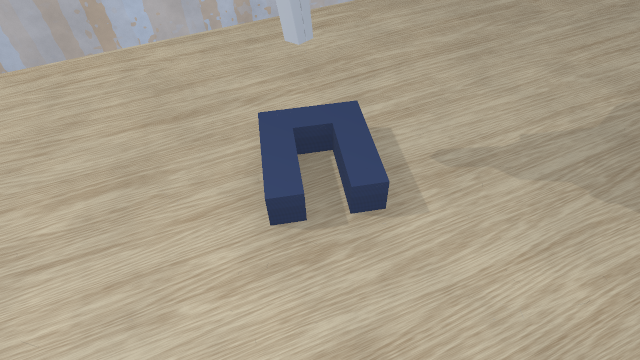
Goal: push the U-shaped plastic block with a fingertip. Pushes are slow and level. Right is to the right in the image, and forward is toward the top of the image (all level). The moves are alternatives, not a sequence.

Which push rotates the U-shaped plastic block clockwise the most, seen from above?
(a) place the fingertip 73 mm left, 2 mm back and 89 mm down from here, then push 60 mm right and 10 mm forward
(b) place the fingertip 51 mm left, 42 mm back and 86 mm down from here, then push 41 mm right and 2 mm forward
(a)
